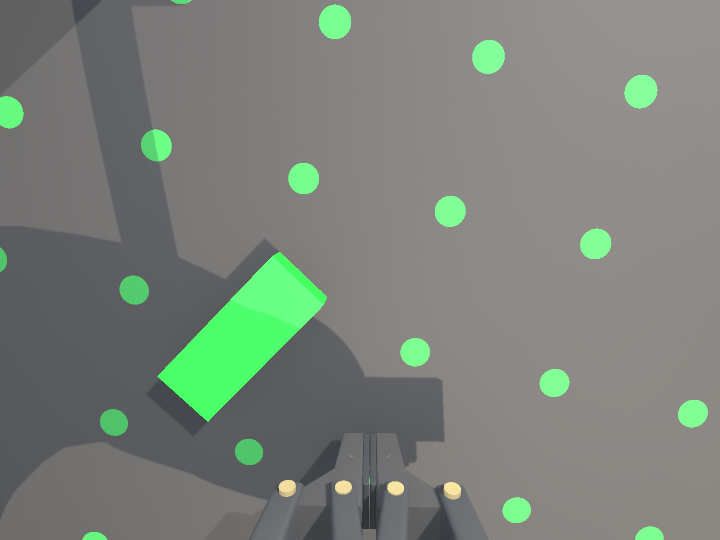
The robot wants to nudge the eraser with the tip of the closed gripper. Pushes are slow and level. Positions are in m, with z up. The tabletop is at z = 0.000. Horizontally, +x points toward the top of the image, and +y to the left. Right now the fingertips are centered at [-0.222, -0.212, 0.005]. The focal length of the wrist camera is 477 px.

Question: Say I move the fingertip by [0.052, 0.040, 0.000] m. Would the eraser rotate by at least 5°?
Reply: Yes.
